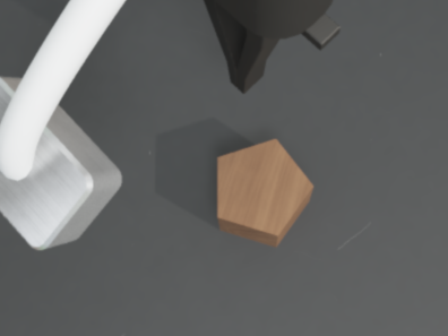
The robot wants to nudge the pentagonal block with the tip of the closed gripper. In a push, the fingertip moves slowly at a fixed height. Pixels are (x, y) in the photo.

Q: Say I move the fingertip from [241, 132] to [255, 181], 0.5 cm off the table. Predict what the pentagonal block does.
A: It slides along with almost no turn.
